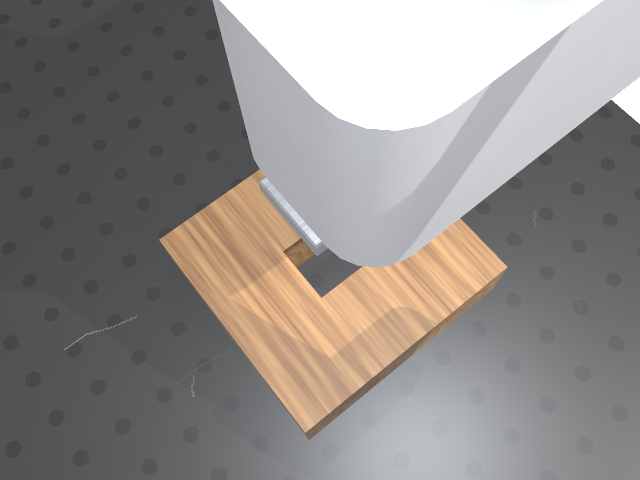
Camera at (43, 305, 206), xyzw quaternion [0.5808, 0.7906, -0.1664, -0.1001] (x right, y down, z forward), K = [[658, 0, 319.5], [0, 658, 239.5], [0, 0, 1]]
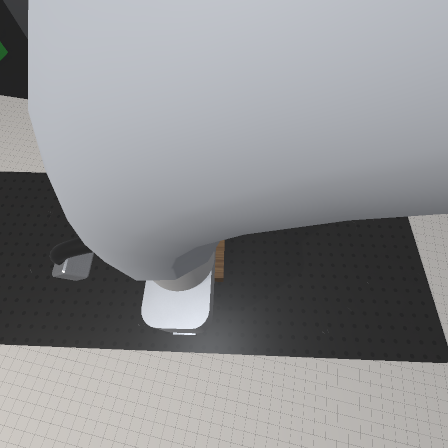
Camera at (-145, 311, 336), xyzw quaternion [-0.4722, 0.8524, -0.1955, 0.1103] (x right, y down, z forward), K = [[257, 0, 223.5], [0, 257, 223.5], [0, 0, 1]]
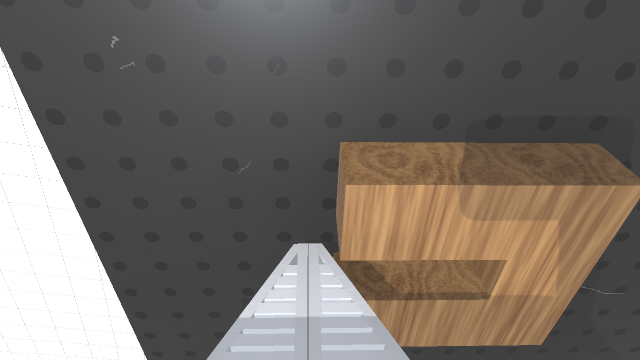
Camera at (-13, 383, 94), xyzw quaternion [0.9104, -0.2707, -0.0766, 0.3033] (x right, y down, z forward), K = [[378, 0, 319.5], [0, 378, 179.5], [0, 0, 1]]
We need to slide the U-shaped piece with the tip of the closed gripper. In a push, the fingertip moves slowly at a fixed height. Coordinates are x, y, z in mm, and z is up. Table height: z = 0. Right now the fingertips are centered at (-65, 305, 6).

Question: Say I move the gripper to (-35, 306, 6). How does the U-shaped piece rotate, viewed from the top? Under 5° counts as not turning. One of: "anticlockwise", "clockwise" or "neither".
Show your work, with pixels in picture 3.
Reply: The push goes from (308, 248) to (387, 209).
In picture 3, it goes mostly right.
The center of mass is at (460, 255). Projected to the push's height, it's at (456, 246).
The push's line passes above the center of mass.
Pushing right, above the center of mass, turns it clockwise.
Answer: clockwise

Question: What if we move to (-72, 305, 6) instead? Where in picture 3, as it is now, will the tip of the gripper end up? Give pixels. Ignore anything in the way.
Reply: (290, 257)
